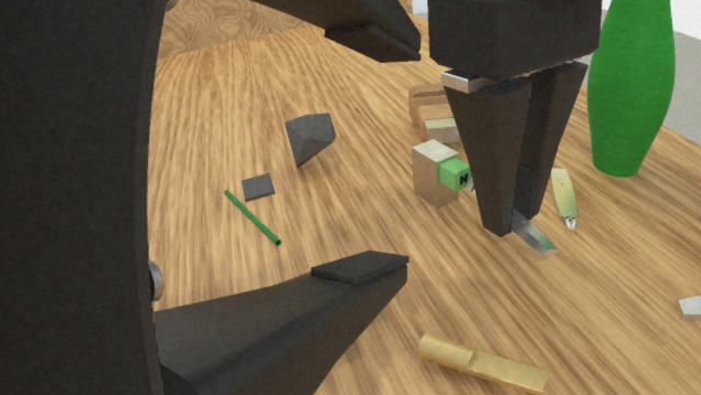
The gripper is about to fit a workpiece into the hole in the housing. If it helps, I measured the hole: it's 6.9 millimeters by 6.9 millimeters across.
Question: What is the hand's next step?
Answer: Swing the workpiece's rear end 8° up in the image, pivoting on its leading end. Twist it 28° counterclockwise, as seen from its rear end. Move the workpiece 1.0 mm down in the image and 0.6 mm towards the camera. Then guide it straight in.

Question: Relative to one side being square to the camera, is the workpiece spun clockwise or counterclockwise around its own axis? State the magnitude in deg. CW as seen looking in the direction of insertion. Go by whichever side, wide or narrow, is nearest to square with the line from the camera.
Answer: Unclear from this view: probably between 1° clockwise and 42° counterclockwise. A closer look or another angle would help.

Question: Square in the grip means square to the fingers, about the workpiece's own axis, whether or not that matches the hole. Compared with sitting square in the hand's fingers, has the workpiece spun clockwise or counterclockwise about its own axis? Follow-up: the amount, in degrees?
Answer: Unclear from this view: probably between 50° clockwise and 7° clockwise. A closer look or another angle would help.

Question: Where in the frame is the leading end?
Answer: [468, 180]

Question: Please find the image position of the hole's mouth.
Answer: [463, 179]

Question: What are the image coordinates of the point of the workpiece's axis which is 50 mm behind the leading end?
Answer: [522, 226]

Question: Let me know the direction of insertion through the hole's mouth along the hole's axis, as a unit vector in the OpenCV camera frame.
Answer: [-0.65, -0.40, 0.64]

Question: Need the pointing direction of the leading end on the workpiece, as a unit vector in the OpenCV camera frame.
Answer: [-0.57, -0.52, 0.63]

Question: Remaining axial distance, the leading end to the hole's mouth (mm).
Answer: 3.6 mm

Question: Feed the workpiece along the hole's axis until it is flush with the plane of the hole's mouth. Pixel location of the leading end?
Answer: [465, 178]
